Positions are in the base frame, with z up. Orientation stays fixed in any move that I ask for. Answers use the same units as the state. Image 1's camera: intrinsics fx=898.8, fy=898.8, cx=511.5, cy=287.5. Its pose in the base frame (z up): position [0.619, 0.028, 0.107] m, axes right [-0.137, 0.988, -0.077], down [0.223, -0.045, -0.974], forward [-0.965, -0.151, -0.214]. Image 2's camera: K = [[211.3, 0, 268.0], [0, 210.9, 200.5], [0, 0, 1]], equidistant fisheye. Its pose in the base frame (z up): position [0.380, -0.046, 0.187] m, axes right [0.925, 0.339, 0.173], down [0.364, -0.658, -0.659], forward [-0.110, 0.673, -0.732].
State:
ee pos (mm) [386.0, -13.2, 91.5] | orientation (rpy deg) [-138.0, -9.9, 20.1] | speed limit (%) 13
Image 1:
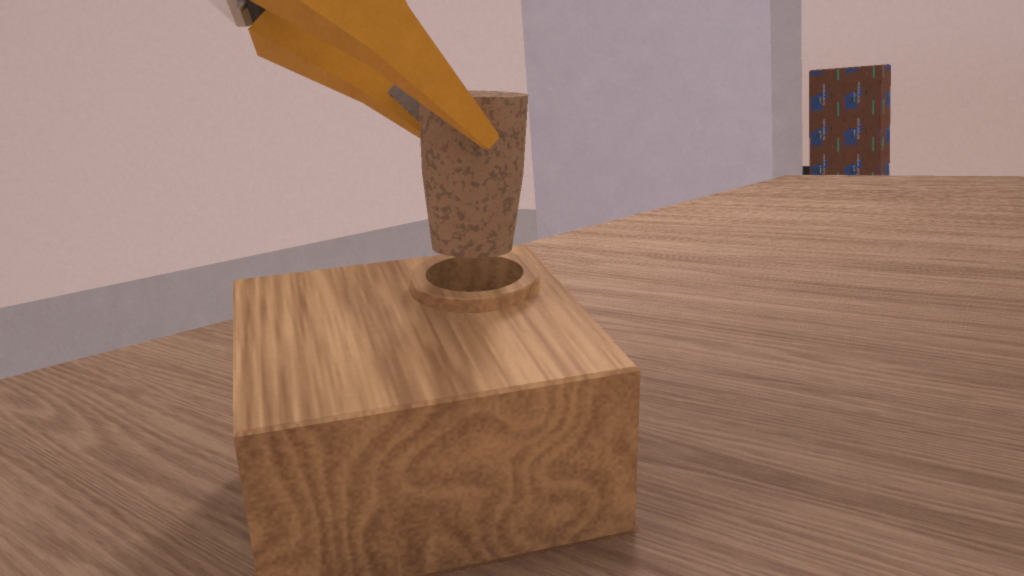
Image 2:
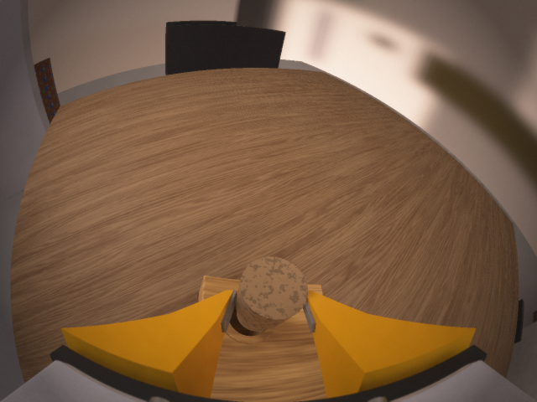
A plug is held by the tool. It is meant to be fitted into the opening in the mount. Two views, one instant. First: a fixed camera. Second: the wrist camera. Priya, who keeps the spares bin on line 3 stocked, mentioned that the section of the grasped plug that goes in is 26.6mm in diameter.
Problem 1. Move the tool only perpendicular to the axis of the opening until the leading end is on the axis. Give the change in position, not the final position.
[-1.2, 0.1, 0.2]
